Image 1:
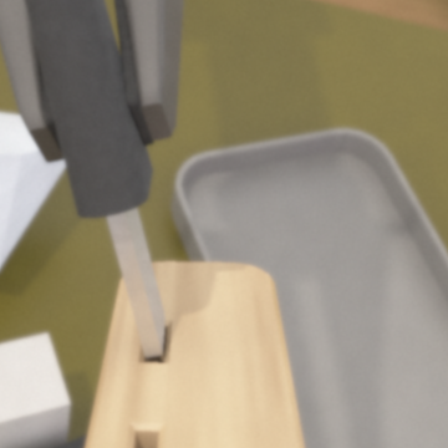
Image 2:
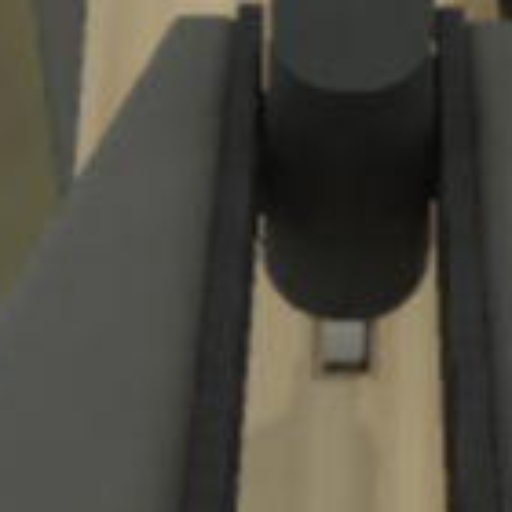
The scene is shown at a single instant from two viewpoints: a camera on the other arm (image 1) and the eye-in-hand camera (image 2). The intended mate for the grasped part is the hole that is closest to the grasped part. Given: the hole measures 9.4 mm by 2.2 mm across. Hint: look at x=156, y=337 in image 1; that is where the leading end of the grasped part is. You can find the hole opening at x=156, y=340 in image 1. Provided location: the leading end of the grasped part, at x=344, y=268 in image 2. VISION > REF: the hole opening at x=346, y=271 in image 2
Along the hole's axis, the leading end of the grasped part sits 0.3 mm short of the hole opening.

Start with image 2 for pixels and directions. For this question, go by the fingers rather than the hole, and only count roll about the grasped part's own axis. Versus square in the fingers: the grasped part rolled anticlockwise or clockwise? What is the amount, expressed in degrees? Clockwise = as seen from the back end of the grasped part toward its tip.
0.0 degrees
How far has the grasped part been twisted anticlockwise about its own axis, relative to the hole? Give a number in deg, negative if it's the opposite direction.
0.0
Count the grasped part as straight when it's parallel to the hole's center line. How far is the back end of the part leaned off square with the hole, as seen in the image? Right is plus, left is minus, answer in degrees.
13.0°
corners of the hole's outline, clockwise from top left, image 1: x=148, y=321, x=167, y=321, x=164, y=360, x=143, y=360
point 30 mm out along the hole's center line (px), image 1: x=154, y=65
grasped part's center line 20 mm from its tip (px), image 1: x=110, y=166
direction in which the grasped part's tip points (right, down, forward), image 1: [0.21, 0.89, 0.40]
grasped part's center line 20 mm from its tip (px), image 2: x=348, y=119
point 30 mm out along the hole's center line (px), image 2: x=181, y=44
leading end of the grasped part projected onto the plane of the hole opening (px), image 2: x=346, y=270
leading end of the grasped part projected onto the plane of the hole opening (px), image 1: x=156, y=340
